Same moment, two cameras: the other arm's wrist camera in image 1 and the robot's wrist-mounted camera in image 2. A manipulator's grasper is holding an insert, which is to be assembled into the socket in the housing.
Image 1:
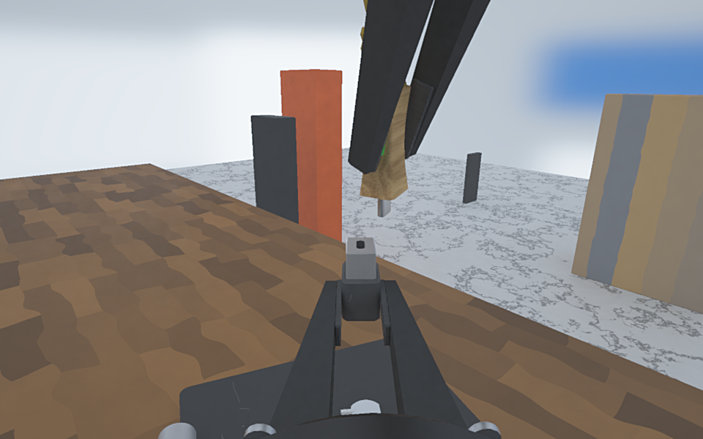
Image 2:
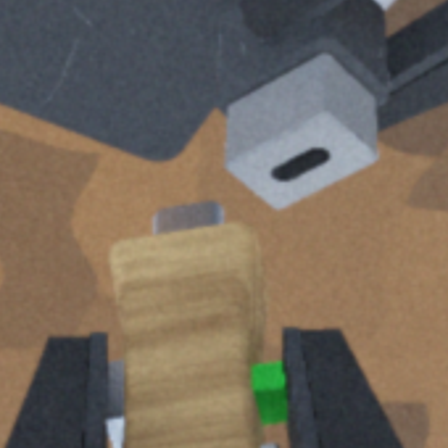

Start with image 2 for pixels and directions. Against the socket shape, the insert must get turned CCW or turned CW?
CCW
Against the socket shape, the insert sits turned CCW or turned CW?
CW
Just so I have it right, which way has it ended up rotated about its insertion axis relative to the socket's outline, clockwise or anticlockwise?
Clockwise
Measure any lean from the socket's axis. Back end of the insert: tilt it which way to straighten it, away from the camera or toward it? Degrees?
Away from the camera, 2.5°
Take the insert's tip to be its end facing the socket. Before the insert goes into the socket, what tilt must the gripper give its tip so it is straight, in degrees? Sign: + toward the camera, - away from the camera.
+2.5°
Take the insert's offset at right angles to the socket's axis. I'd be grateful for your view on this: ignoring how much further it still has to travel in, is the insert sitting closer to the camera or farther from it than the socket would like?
closer
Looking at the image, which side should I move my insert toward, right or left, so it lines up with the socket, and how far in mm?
Right, 11.5 mm
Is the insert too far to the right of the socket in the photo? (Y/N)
N
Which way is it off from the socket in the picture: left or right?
Left
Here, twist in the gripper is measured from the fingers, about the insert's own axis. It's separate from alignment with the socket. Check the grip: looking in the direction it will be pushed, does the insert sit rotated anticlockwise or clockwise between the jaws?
It sits rotated anticlockwise between the jaws.
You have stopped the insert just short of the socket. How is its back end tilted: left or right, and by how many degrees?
Right, 4.7°
